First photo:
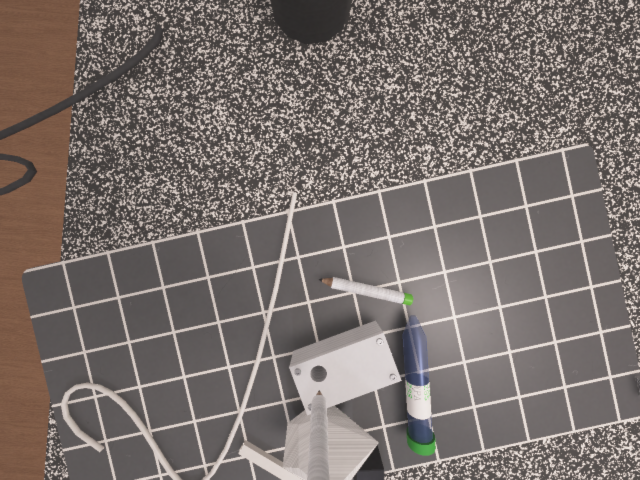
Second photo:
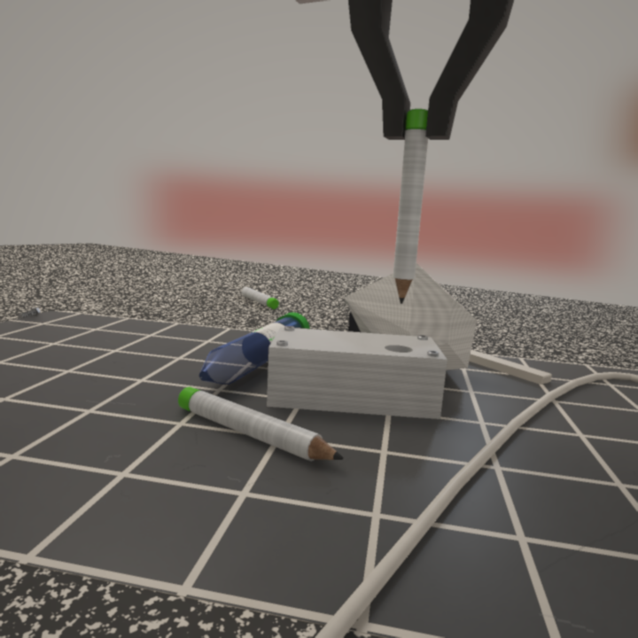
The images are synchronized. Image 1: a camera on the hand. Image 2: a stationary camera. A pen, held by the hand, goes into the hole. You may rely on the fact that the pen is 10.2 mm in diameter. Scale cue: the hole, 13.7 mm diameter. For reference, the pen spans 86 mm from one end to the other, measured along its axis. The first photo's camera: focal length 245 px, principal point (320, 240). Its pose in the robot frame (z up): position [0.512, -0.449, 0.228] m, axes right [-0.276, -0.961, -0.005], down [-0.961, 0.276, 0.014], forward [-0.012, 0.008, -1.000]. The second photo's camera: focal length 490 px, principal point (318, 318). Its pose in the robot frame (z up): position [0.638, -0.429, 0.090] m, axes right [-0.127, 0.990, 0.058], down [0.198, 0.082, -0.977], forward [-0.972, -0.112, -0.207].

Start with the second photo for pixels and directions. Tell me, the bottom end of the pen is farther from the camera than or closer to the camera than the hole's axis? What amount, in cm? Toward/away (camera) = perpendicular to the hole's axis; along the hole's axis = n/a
0.0 cm
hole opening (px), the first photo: (318, 373)
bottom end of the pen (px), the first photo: (319, 390)
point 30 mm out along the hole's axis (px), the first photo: (318, 398)
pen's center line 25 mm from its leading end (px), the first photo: (319, 415)
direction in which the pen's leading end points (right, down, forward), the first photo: [0.00, -0.01, 1.00]
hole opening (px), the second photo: (398, 348)
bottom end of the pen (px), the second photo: (401, 303)
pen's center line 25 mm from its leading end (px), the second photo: (406, 251)
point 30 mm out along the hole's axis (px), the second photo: (404, 287)
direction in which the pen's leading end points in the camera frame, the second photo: [-0.05, 0.98, 0.21]
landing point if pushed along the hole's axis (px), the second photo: (397, 348)
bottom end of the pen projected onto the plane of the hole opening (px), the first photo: (319, 373)
